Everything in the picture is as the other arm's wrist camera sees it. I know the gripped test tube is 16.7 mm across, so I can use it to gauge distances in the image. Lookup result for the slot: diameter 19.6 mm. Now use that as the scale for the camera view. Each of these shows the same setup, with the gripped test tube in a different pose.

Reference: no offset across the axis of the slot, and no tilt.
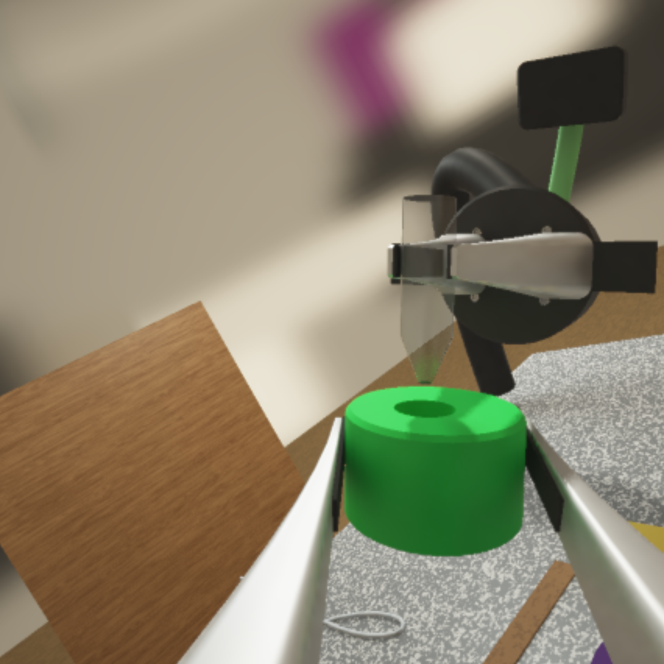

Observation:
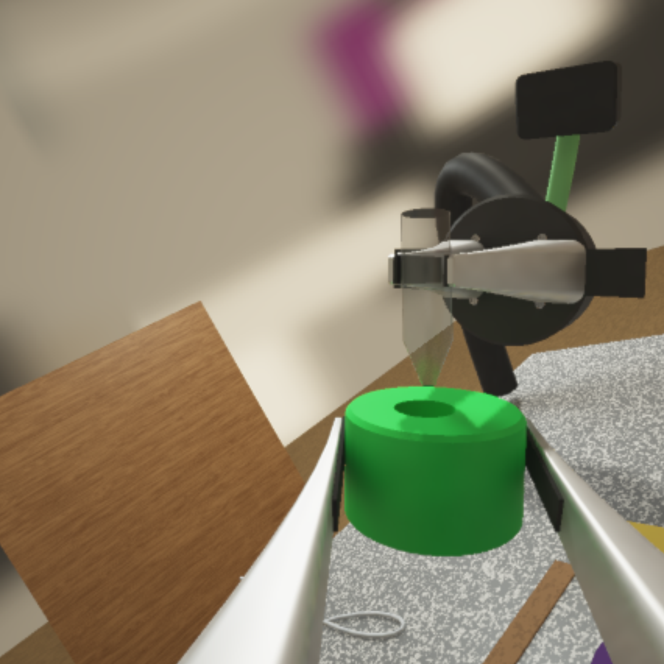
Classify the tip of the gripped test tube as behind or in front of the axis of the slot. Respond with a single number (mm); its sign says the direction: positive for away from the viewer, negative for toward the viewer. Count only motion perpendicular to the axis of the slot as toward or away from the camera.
8.0
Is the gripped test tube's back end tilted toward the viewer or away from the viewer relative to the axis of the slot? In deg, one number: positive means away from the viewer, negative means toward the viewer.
6
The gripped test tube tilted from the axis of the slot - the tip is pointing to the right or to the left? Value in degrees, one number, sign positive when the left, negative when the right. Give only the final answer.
-2

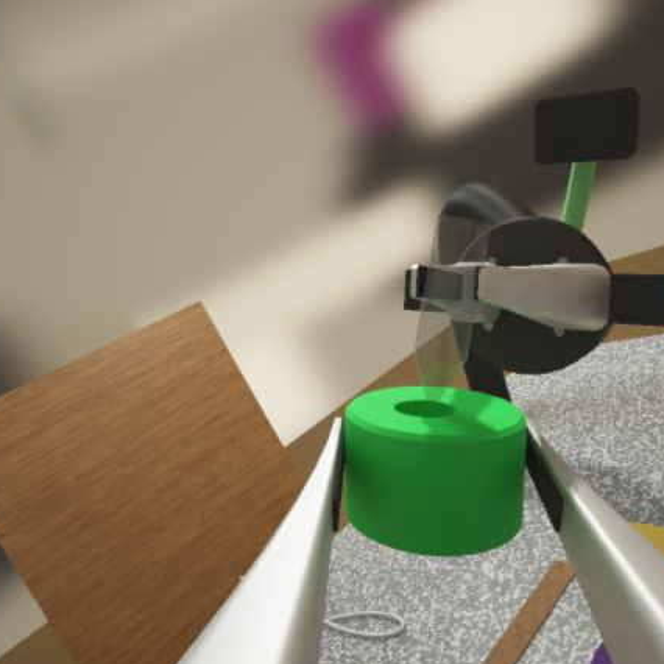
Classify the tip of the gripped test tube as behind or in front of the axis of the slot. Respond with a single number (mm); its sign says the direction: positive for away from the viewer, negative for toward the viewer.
1.9
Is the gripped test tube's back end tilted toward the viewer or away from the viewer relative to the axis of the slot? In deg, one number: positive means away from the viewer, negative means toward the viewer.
-2
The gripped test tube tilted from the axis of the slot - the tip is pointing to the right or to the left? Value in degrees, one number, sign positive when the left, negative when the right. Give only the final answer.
8

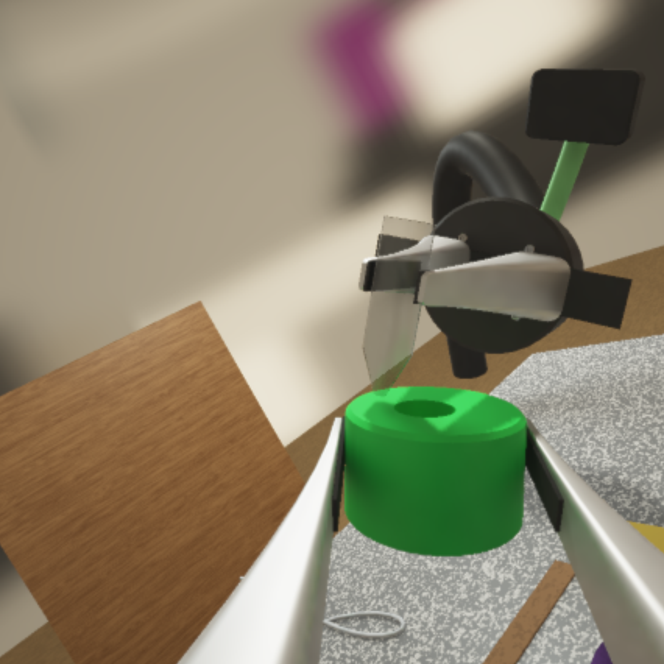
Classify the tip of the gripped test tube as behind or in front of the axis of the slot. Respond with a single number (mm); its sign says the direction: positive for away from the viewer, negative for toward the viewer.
6.2
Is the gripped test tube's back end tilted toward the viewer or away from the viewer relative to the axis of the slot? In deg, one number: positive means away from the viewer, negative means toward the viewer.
-5
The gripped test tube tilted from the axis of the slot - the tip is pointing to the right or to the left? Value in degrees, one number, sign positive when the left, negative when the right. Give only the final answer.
9

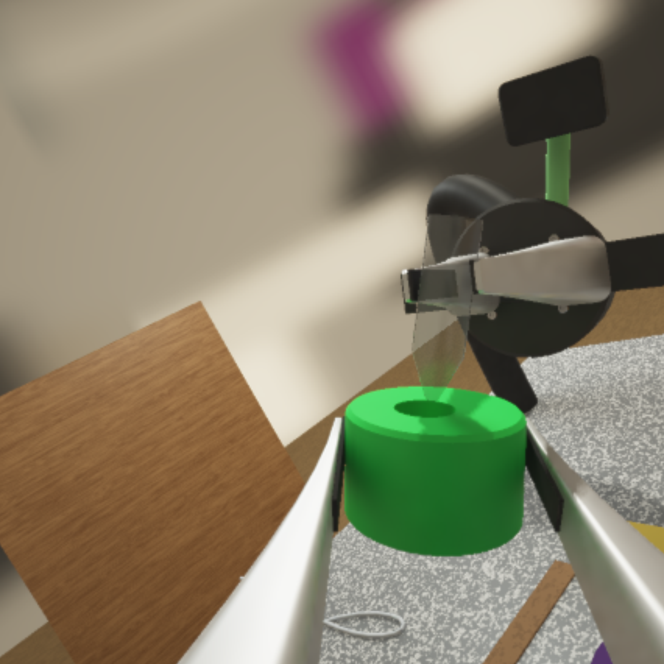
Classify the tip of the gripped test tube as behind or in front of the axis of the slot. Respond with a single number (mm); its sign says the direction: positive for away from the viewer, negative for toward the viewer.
1.6
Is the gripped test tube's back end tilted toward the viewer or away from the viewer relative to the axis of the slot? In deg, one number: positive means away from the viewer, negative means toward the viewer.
-3
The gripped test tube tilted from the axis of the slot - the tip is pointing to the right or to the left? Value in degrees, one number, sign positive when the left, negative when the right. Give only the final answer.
6
